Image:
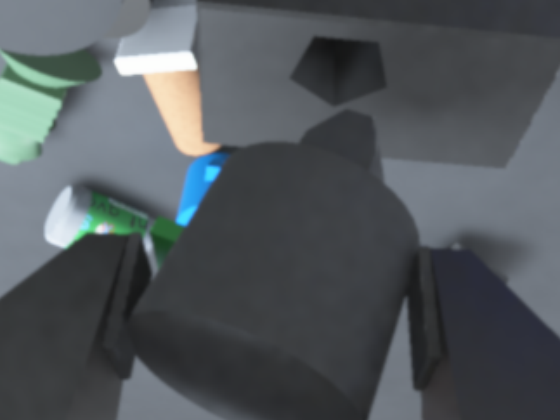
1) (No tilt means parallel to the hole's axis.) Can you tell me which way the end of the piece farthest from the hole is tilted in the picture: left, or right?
Left
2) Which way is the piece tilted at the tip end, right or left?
Right
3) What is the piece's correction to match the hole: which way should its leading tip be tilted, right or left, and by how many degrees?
Left, 19 degrees
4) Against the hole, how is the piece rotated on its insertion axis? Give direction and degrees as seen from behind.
Anticlockwise 3°
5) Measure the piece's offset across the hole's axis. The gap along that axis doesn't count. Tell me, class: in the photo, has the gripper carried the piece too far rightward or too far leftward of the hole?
It has carried it too far rightward.
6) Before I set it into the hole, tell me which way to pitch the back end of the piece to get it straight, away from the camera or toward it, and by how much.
Away from the camera by 3°
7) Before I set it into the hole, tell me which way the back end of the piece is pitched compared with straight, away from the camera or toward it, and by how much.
Toward the camera by 3°
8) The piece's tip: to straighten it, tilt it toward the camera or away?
Toward, by 3°.
